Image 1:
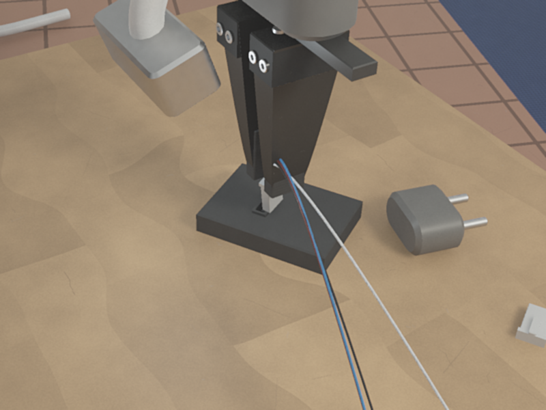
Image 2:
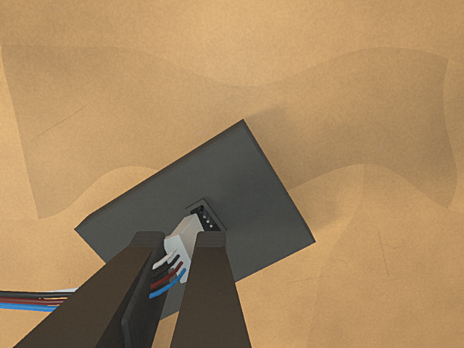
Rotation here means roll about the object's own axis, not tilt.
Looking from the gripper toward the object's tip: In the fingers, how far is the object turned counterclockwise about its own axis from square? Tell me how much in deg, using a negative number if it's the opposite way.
22.4
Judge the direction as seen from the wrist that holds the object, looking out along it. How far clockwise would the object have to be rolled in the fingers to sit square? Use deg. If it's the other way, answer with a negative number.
22.4
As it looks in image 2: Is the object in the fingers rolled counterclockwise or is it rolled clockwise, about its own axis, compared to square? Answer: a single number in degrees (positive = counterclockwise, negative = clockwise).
22.4
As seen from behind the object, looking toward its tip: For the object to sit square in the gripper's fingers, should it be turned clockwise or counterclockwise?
Clockwise
